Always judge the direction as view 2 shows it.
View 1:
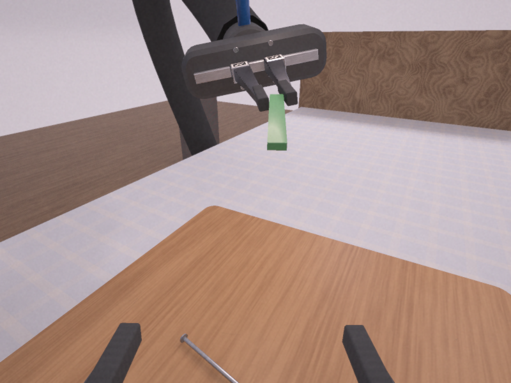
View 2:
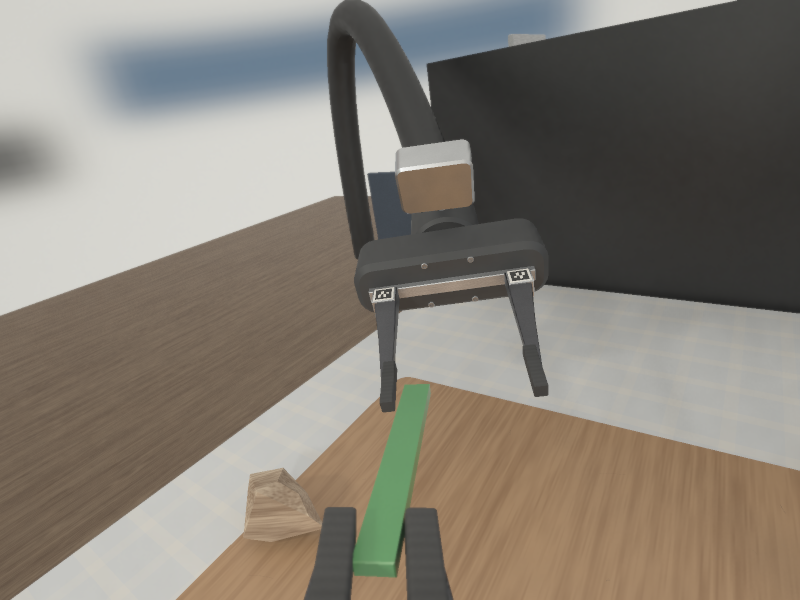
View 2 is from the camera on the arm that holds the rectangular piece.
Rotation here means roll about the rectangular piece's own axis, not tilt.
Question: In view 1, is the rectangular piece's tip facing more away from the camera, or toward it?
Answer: toward

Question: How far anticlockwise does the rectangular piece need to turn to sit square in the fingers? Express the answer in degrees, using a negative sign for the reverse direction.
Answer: -9.0
